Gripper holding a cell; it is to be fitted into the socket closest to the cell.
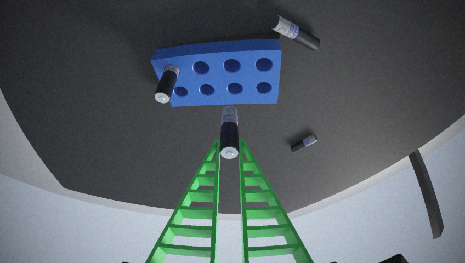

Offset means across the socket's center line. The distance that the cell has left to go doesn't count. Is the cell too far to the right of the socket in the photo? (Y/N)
N

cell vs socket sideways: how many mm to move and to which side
3.6 mm, right

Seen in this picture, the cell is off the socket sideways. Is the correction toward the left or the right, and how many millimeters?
Toward the right, 3.6 mm

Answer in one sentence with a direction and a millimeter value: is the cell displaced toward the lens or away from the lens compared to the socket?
It is displaced 3.3 mm away from the lens.

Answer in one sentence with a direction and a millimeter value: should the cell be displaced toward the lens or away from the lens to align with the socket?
It should be displaced 3.3 mm toward the lens.

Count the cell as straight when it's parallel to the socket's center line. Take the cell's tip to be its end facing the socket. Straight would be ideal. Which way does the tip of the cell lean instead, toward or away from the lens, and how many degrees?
Away from the lens, 14.1°

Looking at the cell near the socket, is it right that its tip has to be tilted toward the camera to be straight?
Yes

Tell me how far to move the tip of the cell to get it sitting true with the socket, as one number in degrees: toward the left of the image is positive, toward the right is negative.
-2.8°
